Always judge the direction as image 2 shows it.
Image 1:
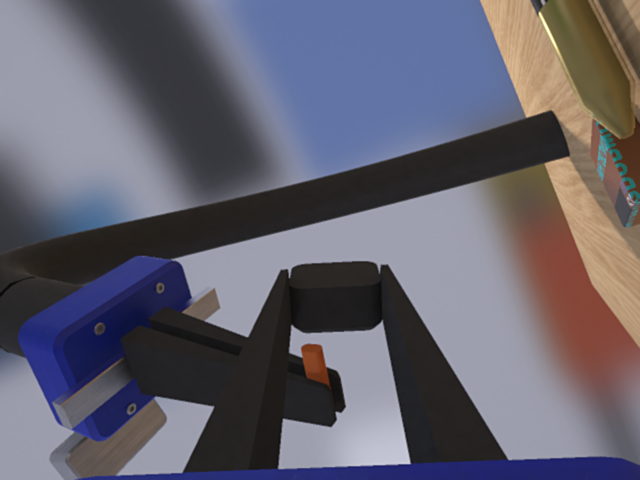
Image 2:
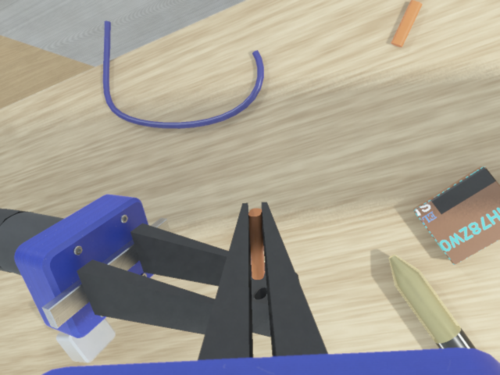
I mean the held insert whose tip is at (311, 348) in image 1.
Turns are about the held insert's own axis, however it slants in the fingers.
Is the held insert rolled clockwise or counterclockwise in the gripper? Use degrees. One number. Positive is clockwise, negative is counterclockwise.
11
